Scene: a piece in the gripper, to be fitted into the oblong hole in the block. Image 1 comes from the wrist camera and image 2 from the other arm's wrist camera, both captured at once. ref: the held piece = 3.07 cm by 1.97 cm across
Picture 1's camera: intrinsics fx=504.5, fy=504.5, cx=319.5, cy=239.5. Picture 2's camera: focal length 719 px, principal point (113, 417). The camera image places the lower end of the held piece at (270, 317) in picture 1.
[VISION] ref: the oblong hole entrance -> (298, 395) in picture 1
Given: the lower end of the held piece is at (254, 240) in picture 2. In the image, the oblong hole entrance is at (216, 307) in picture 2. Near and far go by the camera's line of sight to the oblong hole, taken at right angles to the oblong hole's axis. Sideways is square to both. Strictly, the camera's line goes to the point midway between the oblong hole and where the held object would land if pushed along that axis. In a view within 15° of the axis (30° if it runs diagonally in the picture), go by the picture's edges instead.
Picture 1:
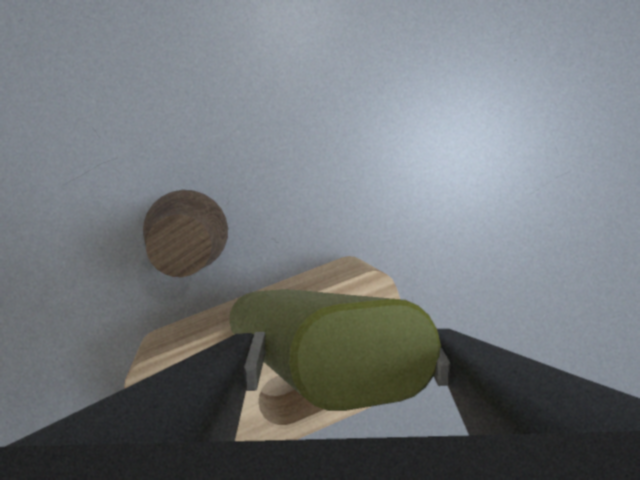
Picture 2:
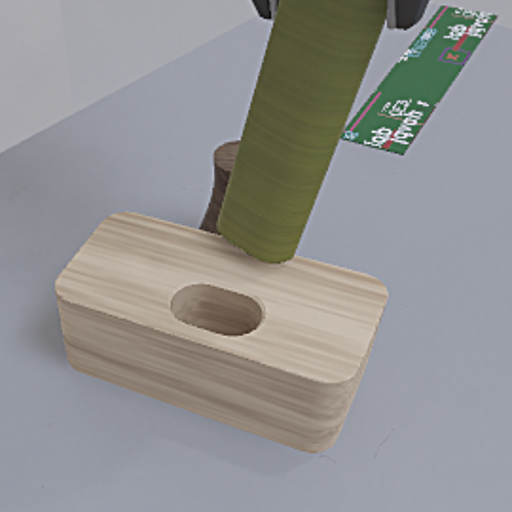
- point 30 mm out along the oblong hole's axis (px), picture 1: (314, 433)
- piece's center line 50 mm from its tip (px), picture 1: (306, 330)
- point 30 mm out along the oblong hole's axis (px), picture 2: (220, 234)
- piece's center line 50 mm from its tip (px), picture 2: (300, 103)
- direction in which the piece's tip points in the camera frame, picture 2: [-0.13, 0.65, 0.75]
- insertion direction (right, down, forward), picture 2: [0.07, 0.60, 0.79]
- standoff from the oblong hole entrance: 0.0025 m
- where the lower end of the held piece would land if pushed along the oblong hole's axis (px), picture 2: (254, 246)
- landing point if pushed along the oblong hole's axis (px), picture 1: (270, 315)
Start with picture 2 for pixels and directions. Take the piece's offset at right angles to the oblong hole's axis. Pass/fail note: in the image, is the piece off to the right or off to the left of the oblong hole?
Off to the right
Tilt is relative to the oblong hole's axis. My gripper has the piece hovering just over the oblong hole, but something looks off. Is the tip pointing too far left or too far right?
Too far left.
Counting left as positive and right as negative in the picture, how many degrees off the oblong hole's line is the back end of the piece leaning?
-11°
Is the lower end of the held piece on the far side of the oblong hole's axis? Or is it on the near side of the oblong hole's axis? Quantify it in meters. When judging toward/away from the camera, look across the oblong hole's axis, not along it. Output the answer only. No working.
far side, 0.0321 m
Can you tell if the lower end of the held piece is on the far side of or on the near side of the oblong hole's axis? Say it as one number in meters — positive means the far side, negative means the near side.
0.0321
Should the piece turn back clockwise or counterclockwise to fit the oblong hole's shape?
counterclockwise
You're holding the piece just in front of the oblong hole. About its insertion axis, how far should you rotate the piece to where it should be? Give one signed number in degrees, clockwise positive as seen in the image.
-17°
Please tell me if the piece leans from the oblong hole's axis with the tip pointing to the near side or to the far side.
near side
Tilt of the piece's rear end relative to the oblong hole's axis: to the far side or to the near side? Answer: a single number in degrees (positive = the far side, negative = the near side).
6
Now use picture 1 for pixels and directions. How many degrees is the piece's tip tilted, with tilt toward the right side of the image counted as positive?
-9°
